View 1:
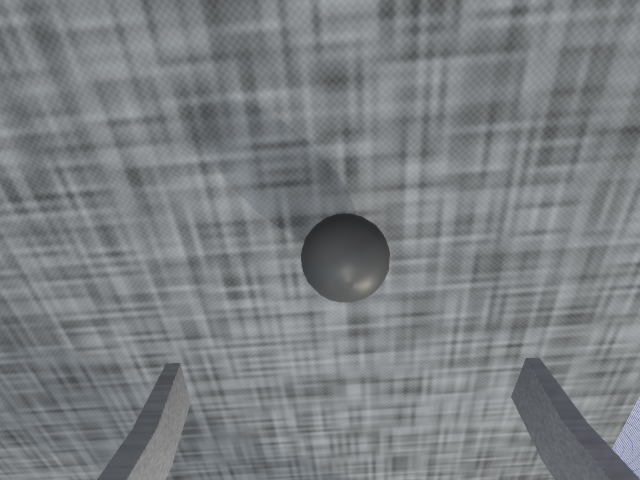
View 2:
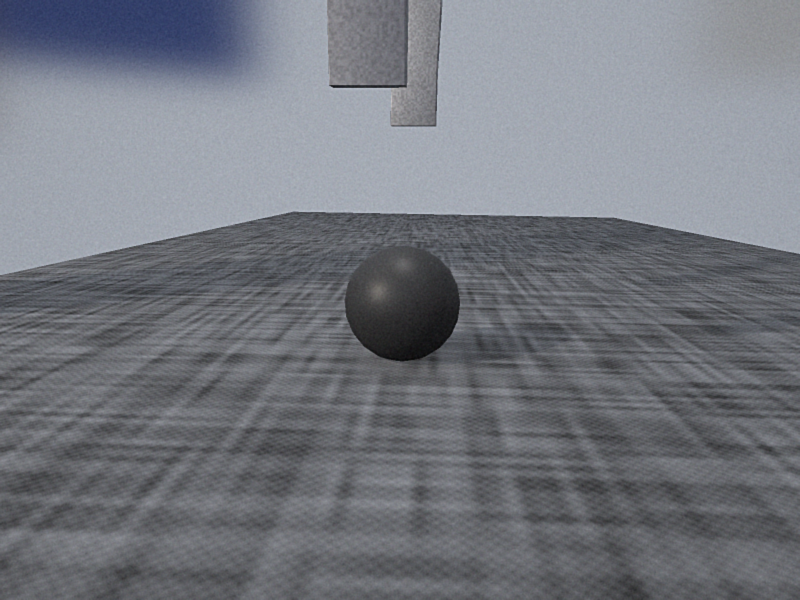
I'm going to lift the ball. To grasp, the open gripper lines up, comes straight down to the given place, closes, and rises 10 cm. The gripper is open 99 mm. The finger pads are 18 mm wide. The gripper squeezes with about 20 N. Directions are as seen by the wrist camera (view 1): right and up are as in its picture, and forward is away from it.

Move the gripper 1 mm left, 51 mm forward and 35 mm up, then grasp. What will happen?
It's held firmly, and lifts cleanly.
